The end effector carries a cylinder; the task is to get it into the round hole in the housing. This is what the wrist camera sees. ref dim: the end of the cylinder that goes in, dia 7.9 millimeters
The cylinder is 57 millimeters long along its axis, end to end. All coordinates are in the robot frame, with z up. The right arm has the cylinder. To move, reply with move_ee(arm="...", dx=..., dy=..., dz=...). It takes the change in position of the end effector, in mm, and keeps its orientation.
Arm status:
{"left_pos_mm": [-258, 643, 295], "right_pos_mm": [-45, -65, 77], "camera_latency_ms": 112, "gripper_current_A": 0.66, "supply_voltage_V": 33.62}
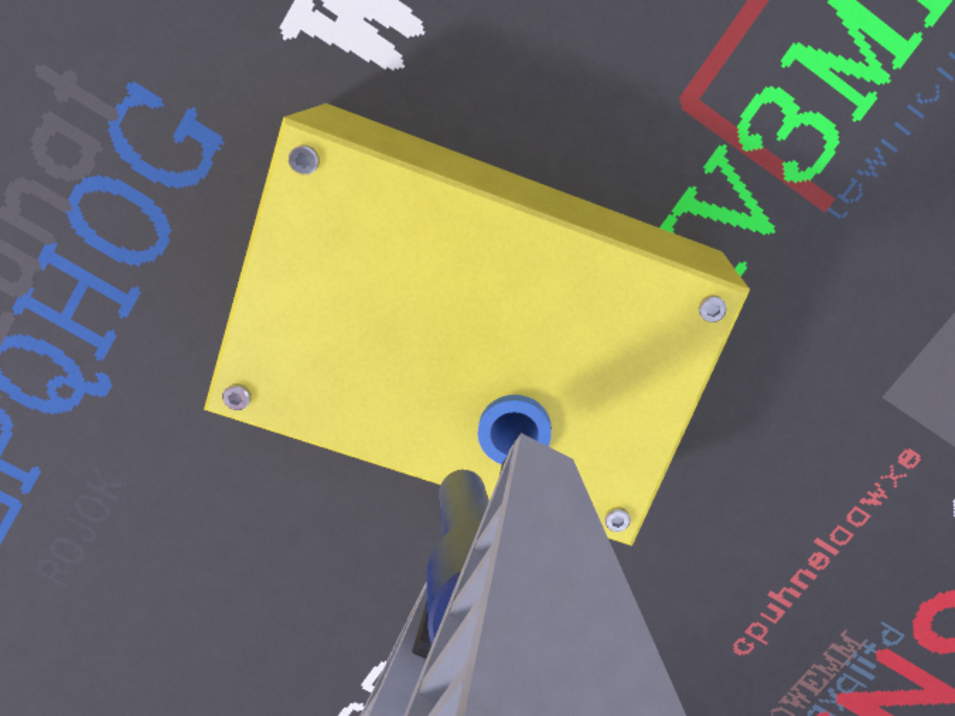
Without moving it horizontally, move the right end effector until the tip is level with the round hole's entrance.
move_ee(arm="right", dx=0, dy=0, dz=-16)
